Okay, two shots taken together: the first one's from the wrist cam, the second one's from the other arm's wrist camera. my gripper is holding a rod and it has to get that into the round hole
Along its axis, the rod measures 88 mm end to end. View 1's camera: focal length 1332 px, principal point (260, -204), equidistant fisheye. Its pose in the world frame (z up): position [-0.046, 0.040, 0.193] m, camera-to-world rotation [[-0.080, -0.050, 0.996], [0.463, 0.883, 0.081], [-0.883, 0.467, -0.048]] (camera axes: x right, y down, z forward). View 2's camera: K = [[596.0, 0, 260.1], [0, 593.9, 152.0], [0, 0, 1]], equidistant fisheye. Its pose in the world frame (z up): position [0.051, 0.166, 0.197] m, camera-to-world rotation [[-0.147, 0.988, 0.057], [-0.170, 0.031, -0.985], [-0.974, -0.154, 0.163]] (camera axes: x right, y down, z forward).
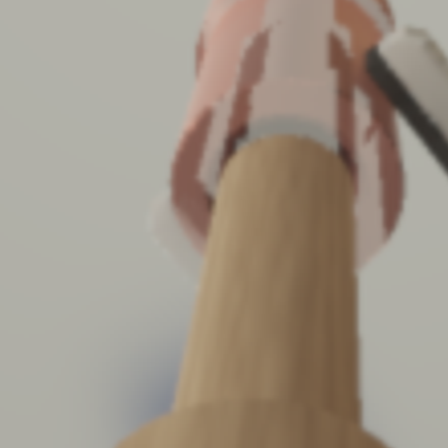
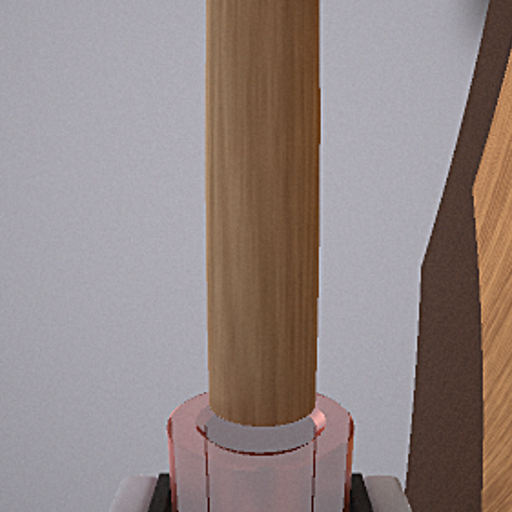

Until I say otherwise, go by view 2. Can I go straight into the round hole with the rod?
Yes. It's lined up and straight, so guide it straight in.
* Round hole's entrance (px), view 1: (287, 189)
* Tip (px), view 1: (286, 196)
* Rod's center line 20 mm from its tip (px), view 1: (279, 282)
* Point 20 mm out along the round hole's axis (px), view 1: (280, 272)
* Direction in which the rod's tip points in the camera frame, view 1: [0.05, -0.12, 0.99]
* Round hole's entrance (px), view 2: (260, 420)
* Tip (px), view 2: (262, 402)
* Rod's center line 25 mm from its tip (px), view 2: (262, 225)
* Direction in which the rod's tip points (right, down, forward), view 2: [0.00, 1.00, 0.03]
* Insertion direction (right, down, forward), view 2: [0.00, 1.00, 0.03]
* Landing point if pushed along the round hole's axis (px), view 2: (262, 419)
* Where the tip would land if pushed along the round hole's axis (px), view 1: (287, 186)
